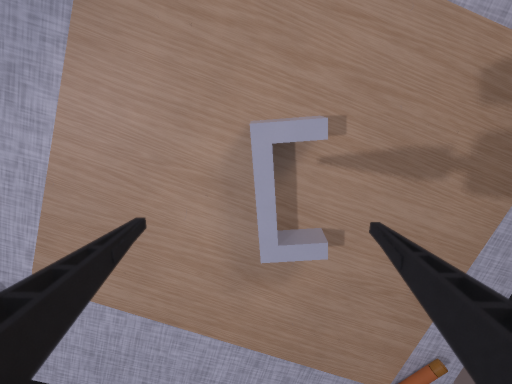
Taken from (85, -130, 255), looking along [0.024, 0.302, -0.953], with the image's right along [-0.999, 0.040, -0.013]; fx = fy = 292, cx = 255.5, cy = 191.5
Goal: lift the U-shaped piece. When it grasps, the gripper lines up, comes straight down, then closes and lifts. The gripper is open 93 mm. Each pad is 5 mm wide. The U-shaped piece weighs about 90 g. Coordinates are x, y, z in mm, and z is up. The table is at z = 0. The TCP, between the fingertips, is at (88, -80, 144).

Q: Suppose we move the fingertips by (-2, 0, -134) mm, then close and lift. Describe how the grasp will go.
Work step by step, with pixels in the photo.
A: Open fingertips: (206, 160) and (315, 161)
Their height above the table: 10 mm
Way in: clear.
The fingers overlap it by 20 mm from their tips.
Width at the pads: 16 mm
Once gripped, the pads press on it about 5° from head-on.
Weight: about 90 g
Center of mass: (279, 191), 29 mm horizontally from the middle of where it's gripped
The pads can hold that.
Answer: It's held firmly, and lifts cleanly.
